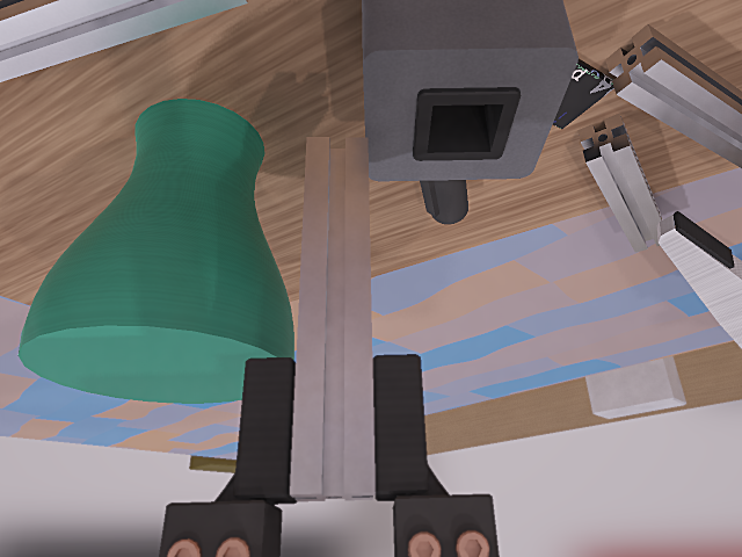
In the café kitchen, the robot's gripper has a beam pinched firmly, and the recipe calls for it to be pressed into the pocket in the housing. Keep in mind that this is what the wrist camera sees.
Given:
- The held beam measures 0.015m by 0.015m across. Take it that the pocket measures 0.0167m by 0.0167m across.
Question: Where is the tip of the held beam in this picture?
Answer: x=338, y=157
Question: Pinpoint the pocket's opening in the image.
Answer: x=463, y=130
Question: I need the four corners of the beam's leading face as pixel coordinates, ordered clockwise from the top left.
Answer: x=306, y=136, x=368, y=137, x=366, y=175, x=310, y=175
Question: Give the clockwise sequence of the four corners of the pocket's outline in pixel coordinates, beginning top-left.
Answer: x=432, y=105, x=503, y=104, x=490, y=151, x=427, y=153
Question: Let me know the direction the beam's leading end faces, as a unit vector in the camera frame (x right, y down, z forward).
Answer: [-0.03, -0.89, 0.46]
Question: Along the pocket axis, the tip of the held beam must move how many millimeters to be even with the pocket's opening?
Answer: 2.0 mm
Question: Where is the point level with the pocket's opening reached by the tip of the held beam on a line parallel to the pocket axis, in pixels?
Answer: x=338, y=151
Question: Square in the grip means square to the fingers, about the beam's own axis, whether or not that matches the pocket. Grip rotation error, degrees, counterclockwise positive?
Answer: -3°
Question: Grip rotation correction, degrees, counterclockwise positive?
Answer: +3°
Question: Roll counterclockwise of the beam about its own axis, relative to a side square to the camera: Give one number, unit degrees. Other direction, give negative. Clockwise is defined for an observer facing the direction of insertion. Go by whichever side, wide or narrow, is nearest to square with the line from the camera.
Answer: 2
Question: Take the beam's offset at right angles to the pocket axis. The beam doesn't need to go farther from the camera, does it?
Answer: No, it doesn't.
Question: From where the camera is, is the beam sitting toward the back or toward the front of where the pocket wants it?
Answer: back
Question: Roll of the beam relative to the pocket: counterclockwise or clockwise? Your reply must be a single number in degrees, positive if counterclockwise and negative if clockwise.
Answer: -3
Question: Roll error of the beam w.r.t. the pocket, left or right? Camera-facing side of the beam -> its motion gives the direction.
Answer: right
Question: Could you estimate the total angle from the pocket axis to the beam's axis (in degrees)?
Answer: 0°
